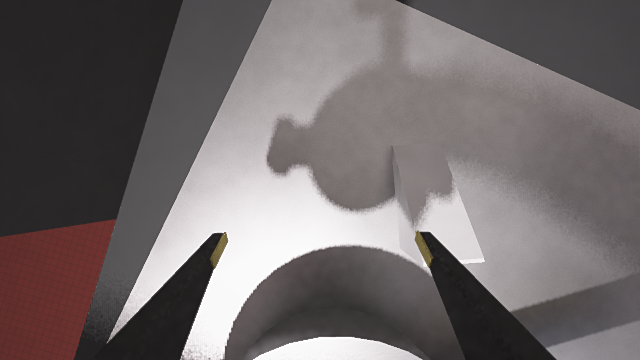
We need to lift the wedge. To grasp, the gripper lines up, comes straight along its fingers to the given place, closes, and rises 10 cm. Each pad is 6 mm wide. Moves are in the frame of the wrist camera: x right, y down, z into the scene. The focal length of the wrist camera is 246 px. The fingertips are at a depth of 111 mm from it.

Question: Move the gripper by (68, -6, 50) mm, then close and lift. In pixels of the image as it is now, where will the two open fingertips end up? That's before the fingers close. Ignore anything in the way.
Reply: (359, 210) and (489, 209)

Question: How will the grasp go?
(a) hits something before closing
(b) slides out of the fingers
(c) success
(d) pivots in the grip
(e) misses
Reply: c

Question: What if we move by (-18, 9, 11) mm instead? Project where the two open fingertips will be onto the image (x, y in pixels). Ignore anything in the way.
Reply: (199, 248) and (369, 247)

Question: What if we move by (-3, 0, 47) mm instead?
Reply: (250, 219) and (382, 218)
